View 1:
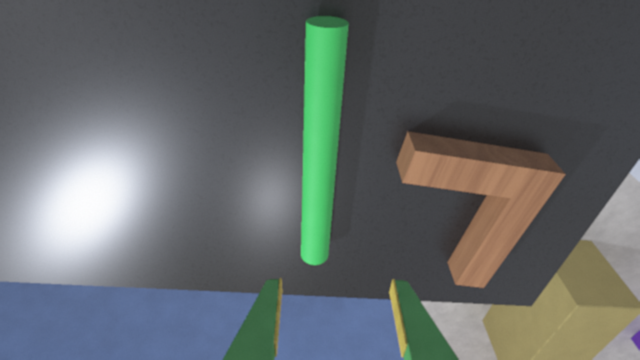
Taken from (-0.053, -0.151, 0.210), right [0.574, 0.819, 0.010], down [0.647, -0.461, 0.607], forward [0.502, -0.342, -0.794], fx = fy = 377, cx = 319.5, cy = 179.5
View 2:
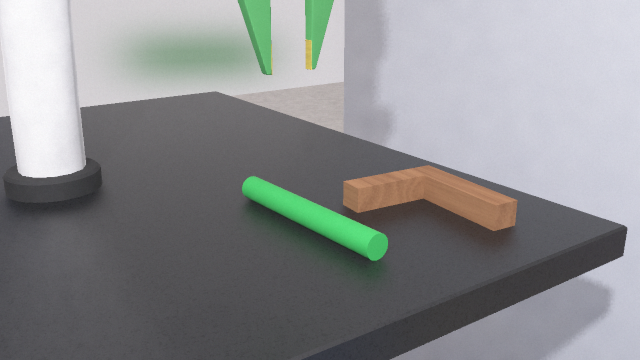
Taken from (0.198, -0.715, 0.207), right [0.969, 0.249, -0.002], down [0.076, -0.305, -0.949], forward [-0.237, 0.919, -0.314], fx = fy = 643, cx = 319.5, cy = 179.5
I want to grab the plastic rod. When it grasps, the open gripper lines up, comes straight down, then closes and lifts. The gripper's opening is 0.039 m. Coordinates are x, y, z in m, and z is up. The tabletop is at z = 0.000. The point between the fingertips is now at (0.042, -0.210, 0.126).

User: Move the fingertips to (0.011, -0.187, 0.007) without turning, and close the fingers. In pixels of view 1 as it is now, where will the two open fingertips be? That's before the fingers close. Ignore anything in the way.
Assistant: (294, 58) and (365, 60)

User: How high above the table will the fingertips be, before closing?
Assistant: 0.007 m

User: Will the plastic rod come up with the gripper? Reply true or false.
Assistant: true

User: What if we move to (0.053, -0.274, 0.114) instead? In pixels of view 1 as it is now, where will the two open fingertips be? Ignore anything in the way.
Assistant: (186, 326) and (272, 326)

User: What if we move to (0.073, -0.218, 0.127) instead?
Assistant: (313, 333) and (409, 334)

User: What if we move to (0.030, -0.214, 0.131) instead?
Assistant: (246, 283) and (362, 284)

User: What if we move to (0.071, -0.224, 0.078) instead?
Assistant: (301, 245) and (378, 246)

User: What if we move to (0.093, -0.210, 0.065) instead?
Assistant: (347, 240) and (417, 241)

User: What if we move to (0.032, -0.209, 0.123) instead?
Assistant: (266, 262) and (377, 263)

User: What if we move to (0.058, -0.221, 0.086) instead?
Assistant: (290, 240) and (372, 241)
